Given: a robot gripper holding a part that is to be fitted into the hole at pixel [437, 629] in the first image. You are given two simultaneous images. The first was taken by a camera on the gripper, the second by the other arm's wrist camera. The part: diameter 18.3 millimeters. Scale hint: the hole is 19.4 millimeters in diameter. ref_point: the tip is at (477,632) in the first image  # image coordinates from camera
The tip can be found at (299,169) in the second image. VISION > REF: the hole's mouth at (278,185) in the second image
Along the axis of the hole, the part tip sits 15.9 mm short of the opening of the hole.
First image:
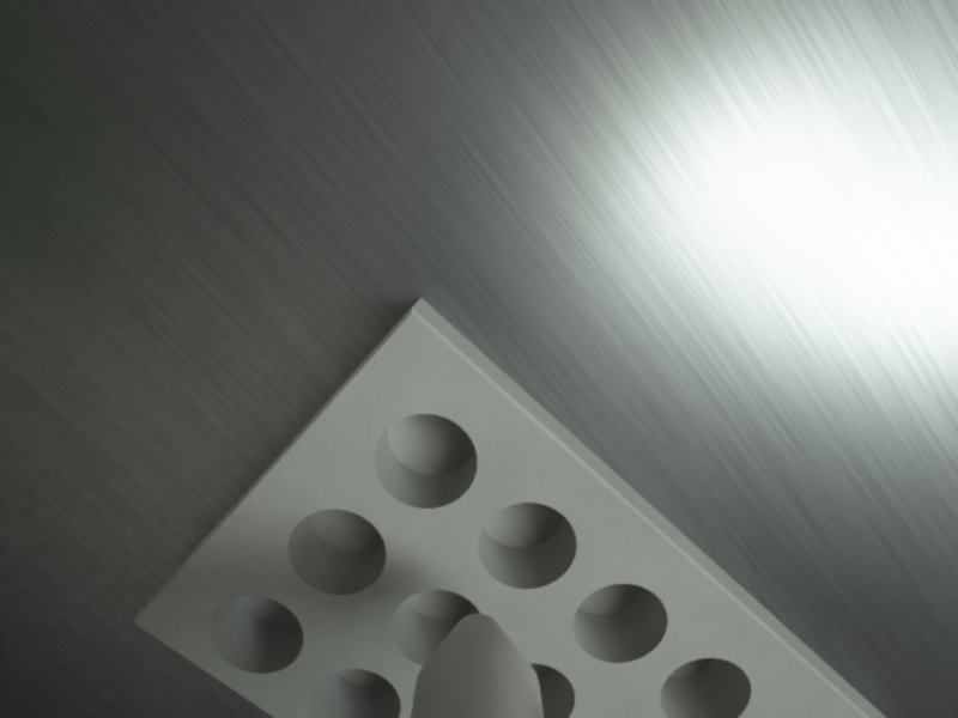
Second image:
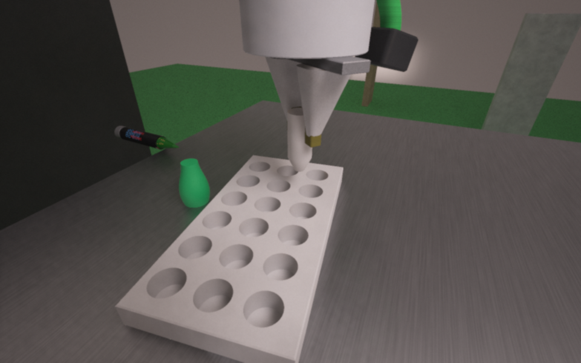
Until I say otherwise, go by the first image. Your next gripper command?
Move the part 7 mm left and 15 mm away from the camera. Then slide it straight in.

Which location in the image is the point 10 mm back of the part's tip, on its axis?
(477,686)

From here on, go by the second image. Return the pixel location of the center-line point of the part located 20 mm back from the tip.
(299,145)

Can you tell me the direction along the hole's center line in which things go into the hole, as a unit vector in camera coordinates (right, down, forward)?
[-0.01, 0.86, 0.52]

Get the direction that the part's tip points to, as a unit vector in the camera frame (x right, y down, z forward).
[0.00, 0.85, 0.52]

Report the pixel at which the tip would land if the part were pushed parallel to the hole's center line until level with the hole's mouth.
(298,186)

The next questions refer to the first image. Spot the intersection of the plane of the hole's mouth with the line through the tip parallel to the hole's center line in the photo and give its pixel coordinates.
(478,570)
